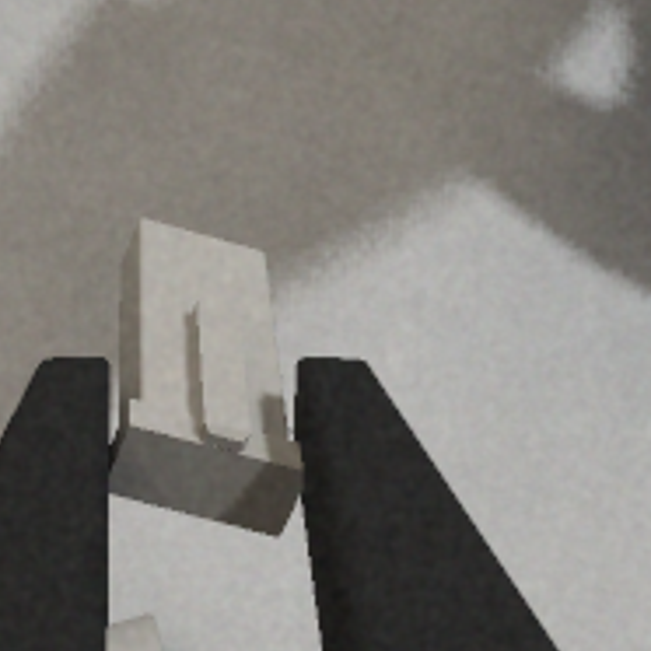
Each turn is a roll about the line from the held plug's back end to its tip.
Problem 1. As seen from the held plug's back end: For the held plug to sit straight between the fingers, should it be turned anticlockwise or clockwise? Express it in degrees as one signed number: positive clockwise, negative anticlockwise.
-18.2
